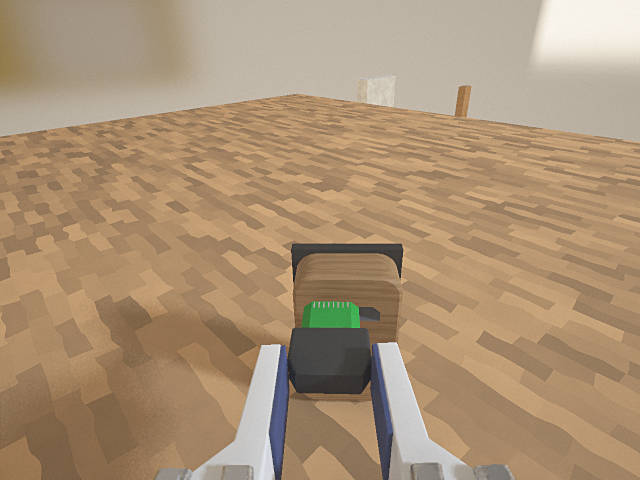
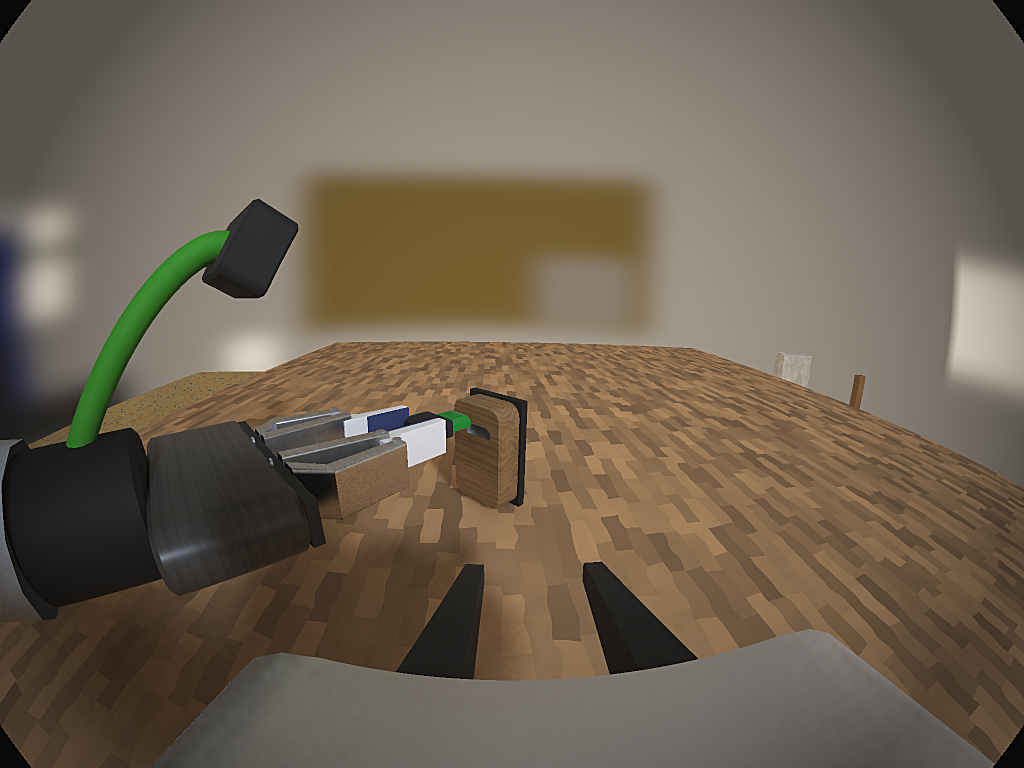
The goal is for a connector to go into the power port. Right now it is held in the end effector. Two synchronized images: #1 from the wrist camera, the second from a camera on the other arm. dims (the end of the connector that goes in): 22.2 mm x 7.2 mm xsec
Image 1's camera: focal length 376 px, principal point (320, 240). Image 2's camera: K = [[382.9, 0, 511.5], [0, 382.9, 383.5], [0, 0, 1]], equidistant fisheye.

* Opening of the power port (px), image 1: (354, 313)
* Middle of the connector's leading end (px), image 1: (331, 308)
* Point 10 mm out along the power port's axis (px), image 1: (354, 329)
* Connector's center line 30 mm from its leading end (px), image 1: (329, 365)
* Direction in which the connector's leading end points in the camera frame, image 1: [0.05, -0.48, 0.87]
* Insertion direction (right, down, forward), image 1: [0.04, -0.48, 0.88]
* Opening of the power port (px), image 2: (478, 431)
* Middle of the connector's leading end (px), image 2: (459, 417)
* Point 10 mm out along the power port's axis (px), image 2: (467, 434)
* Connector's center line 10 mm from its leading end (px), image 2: (448, 420)
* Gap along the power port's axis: 8.0 mm
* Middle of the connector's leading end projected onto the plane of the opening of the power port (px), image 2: (468, 414)
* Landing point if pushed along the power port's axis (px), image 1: (331, 296)
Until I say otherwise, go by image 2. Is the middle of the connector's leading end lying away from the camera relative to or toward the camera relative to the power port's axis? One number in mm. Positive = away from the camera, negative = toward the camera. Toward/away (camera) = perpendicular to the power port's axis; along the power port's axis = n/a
+4.6
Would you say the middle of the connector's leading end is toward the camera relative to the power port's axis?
No
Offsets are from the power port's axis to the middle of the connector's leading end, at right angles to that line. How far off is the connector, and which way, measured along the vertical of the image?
12.8 mm toward the top
